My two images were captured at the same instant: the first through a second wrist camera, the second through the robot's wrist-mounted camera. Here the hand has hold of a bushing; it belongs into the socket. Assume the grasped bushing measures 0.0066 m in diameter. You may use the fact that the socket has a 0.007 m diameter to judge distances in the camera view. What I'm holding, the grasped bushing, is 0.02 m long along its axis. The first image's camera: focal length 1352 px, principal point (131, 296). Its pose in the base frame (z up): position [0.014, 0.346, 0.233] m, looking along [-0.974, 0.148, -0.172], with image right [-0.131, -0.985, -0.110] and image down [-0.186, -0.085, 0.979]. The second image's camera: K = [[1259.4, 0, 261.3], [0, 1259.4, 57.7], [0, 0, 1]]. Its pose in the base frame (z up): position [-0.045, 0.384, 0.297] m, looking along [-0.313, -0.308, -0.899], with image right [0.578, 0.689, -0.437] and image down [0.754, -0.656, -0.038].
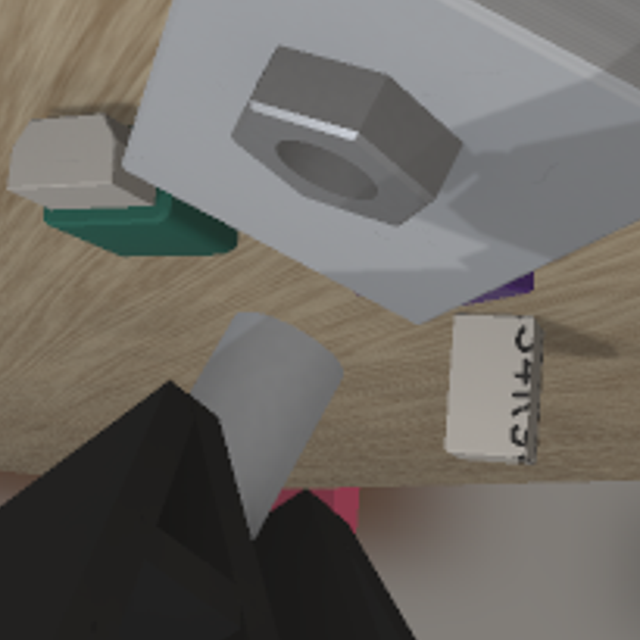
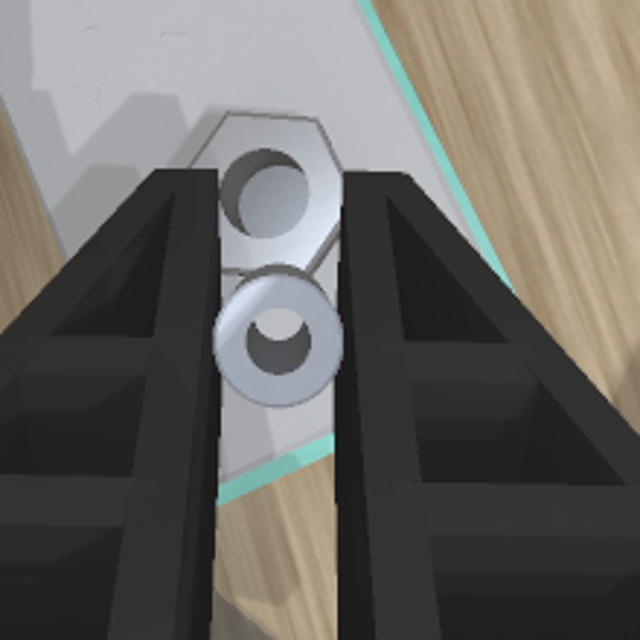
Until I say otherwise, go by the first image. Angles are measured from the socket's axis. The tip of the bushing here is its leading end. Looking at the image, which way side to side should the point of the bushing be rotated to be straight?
Left
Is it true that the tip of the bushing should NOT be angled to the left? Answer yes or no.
no
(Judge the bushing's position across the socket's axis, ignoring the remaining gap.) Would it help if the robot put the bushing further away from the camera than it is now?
Yes
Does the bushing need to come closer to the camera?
No.
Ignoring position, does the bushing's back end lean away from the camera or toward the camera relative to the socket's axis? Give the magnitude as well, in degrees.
Toward, 7°
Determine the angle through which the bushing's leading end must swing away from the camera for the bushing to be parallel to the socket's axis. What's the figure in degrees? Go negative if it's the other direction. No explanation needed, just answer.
-7
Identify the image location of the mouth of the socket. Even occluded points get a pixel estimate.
(326, 170)
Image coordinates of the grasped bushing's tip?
(288, 347)
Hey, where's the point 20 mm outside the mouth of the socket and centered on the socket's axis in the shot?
(180, 456)
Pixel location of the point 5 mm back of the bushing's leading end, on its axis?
(243, 425)
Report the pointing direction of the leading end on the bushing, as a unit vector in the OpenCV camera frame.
[0.50, -0.81, 0.30]
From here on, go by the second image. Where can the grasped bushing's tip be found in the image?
(278, 314)
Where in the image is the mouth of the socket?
(264, 193)
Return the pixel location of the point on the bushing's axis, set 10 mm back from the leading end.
(278, 326)
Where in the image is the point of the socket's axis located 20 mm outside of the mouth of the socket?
(226, 160)
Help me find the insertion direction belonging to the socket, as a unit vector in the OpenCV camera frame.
[0.12, 0.21, 0.97]
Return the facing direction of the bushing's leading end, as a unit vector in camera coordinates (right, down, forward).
[0.01, 0.13, 0.99]
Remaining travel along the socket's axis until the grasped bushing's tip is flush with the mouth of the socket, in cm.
1.30 cm
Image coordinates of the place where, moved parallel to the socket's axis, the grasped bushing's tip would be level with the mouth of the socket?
(297, 315)
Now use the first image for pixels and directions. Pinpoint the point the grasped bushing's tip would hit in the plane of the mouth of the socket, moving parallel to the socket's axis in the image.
(391, 140)
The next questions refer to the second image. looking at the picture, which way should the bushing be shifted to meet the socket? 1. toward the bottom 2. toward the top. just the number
2
